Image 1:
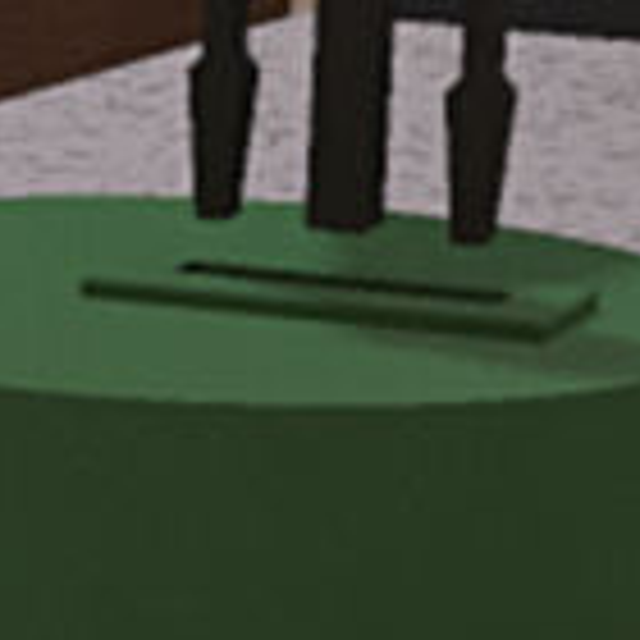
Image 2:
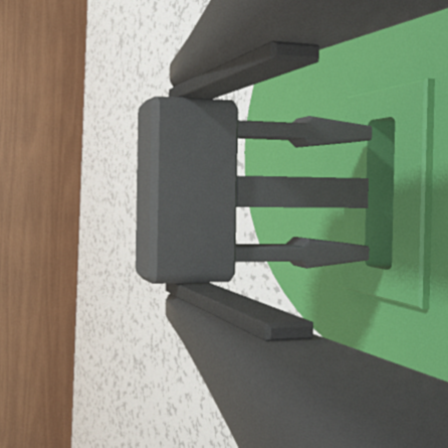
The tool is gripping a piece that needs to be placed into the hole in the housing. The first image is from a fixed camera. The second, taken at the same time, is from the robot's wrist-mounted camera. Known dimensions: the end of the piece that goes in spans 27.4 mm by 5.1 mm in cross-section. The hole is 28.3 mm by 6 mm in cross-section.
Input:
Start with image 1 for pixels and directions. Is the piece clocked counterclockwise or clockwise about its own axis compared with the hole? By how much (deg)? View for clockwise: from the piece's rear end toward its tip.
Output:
0°
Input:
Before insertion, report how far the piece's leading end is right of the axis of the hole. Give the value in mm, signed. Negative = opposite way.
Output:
0.0
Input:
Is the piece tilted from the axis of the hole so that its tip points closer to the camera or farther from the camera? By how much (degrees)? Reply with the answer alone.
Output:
0°
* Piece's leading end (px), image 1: (344, 228)
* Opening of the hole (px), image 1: (341, 282)
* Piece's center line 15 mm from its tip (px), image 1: (353, 44)
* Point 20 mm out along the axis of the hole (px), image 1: (354, 37)
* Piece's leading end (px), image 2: (359, 193)
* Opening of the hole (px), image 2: (379, 193)
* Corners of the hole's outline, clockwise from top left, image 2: (367, 120), (395, 115), (391, 270), (364, 265)
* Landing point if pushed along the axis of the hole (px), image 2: (379, 193)
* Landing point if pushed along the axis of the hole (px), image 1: (341, 282)
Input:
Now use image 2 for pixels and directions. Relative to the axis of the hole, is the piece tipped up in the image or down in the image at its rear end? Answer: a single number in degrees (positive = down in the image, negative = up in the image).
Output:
0
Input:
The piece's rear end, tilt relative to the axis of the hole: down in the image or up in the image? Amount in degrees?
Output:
0°
